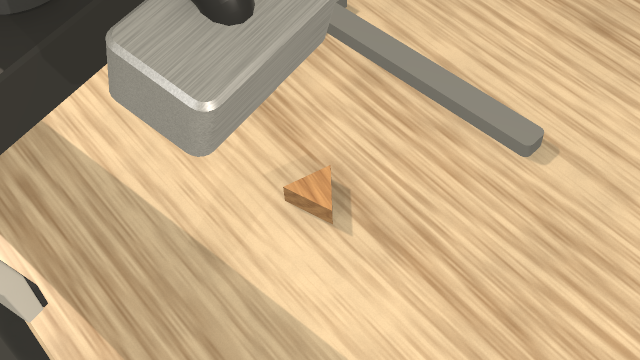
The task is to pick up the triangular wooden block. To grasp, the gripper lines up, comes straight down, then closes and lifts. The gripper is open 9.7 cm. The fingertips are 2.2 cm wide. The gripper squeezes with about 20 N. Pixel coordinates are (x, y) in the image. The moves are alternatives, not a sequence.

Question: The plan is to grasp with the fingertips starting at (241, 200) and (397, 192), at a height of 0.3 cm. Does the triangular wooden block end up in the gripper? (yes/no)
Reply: yes

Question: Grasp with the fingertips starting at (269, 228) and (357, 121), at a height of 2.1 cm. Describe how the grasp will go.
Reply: A finger catches its edge, and pushes it aside.

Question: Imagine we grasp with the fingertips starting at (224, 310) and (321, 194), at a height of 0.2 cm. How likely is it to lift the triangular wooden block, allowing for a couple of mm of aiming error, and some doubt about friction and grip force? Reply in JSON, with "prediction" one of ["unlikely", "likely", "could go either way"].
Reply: {"prediction": "unlikely"}

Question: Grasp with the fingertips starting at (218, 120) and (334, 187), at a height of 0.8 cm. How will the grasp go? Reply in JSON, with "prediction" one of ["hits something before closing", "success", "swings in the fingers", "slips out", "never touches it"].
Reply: {"prediction": "hits something before closing"}

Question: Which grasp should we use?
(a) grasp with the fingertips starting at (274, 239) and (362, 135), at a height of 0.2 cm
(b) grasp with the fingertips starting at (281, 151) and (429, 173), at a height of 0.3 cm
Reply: (a)
